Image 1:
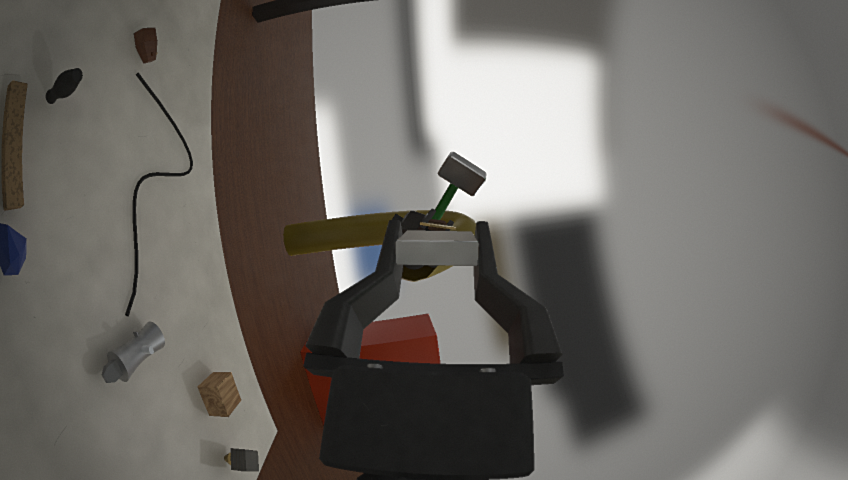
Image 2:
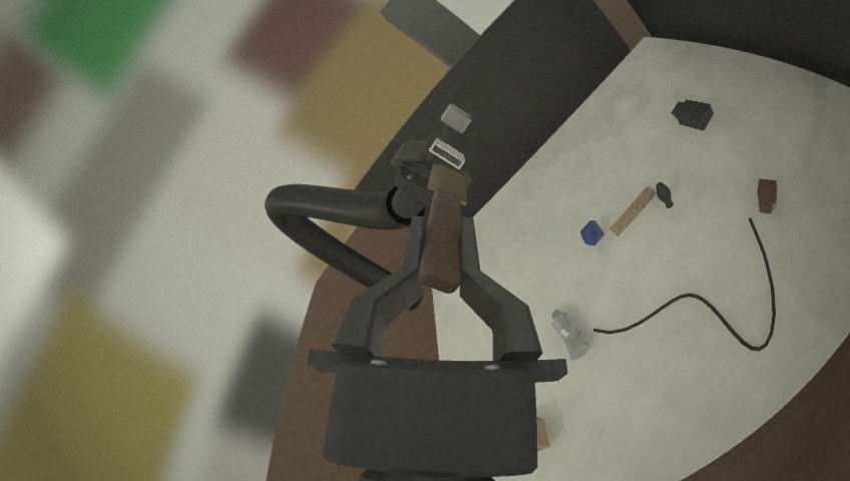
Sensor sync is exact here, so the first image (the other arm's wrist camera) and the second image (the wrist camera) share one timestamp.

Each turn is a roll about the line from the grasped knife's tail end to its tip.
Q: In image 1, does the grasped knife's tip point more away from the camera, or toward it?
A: Toward

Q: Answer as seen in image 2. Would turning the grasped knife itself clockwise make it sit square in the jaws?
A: No

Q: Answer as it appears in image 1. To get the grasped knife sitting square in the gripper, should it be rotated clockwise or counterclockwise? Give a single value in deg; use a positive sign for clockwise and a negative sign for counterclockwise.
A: 25
